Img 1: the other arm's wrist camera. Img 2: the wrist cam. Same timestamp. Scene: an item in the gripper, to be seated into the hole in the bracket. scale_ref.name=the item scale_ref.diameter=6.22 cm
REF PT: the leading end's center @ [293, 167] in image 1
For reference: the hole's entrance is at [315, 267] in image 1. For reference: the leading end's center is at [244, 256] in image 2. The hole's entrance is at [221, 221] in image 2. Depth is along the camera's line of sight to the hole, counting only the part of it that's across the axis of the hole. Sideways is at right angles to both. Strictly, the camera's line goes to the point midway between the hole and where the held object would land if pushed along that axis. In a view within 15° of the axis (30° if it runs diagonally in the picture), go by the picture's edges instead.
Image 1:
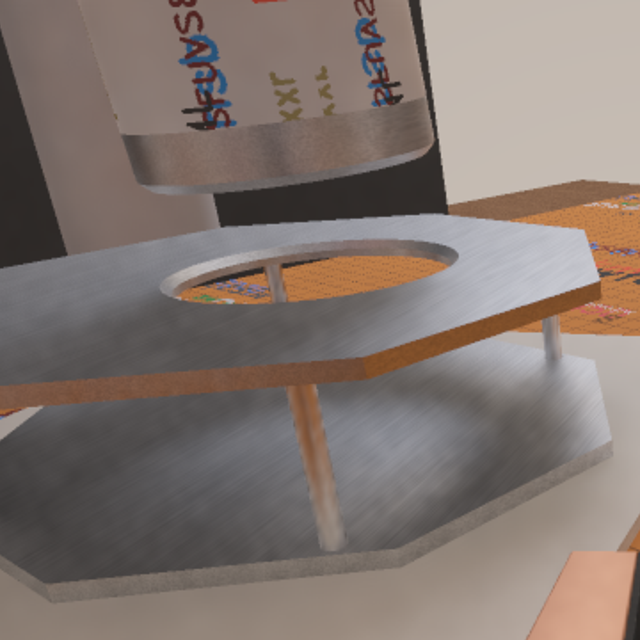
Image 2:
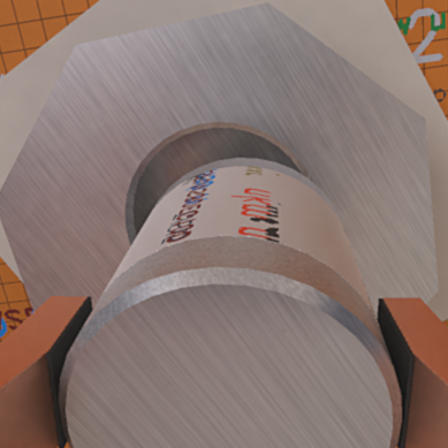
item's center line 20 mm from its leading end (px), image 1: [268, 69]
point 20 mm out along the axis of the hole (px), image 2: [217, 240]
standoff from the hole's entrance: 24 mm
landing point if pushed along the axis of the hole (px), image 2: [246, 232]
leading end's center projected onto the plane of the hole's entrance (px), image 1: [314, 275]
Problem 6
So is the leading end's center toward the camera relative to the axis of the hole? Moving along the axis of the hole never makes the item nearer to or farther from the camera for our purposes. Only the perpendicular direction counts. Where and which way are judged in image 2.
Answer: no
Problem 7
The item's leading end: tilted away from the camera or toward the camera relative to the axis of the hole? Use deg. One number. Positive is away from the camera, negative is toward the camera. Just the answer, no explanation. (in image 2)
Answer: -3
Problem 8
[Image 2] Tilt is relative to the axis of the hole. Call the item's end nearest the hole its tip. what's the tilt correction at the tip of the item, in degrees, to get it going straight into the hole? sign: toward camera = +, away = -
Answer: -3°
